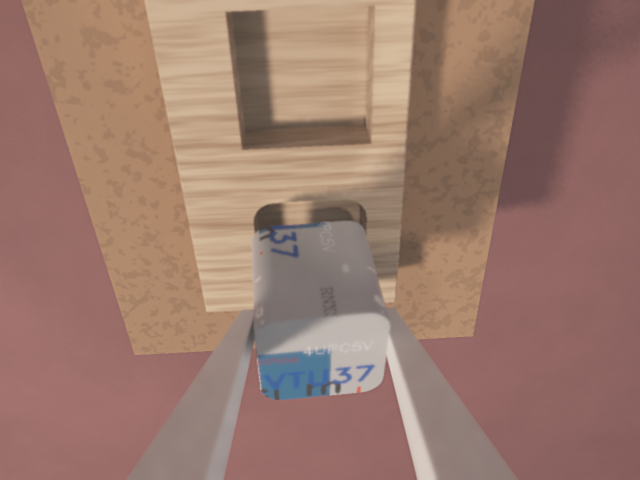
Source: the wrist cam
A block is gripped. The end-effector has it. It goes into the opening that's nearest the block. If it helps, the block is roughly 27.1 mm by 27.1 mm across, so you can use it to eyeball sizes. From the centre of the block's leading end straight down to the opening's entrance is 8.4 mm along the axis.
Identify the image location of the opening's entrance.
[311, 248]
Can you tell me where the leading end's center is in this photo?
[309, 265]
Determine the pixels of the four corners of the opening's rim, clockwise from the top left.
[251, 204], [367, 198], [365, 288], [261, 293]
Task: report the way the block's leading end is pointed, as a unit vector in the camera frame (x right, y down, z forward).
[-0.12, -0.66, 0.75]
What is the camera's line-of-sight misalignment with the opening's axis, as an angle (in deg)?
35
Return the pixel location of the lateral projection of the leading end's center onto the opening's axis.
[312, 267]
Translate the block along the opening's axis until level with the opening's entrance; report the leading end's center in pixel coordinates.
[308, 246]
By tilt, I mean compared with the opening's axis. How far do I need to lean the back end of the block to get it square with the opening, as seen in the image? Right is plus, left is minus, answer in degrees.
-4°
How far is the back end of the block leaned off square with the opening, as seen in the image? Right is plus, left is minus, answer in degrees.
4°
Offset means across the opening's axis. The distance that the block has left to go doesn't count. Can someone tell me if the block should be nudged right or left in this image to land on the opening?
It should be nudged right.
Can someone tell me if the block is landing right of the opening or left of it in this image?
It's landing left of it.
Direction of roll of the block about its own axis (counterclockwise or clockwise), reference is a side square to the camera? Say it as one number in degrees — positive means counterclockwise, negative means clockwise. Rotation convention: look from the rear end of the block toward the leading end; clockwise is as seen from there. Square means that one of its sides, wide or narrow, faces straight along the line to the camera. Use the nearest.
-5
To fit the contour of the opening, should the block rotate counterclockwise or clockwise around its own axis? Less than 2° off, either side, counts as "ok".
ok
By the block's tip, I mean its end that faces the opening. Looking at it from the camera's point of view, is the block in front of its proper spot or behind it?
front
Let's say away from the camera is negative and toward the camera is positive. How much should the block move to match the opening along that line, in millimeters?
-0.9 mm
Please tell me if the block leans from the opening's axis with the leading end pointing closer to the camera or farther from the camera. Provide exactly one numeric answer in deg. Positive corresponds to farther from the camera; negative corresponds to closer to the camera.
-7
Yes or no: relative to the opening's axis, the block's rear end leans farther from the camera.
yes
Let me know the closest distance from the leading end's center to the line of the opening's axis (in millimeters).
1.2
